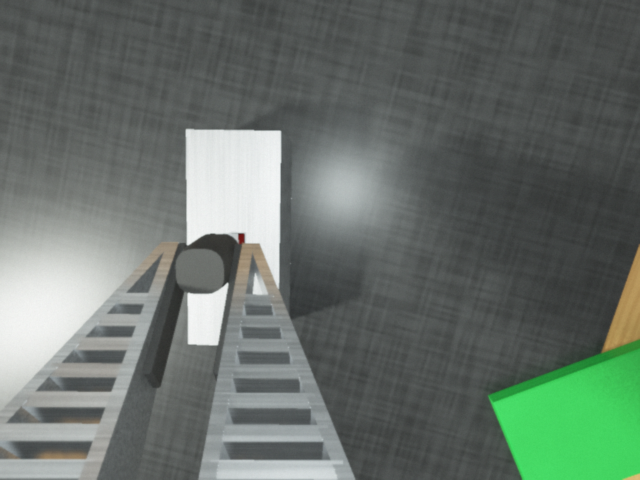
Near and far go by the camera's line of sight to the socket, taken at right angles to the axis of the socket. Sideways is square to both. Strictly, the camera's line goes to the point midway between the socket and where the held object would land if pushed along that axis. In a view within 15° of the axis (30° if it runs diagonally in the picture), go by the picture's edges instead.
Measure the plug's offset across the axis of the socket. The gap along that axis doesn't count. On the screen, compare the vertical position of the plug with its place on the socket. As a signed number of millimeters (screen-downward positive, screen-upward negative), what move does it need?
+1 mm
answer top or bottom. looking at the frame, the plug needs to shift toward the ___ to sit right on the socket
bottom
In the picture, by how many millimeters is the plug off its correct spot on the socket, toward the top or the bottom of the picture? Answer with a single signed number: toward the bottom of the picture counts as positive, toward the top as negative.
-1 mm
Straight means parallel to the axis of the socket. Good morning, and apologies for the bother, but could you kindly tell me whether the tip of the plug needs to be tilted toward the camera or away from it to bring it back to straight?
Toward
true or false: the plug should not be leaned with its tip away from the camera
true
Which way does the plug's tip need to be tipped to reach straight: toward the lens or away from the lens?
Toward the lens, by 1.9°.
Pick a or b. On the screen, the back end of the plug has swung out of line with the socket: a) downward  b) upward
a
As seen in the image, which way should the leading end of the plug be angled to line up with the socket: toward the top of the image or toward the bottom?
bottom
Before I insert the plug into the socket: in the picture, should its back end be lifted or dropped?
Lifted
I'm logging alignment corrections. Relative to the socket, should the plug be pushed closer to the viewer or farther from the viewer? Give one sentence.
It should be pushed farther from the viewer.
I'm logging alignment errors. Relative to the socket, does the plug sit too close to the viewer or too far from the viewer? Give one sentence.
It sits too close to the viewer.
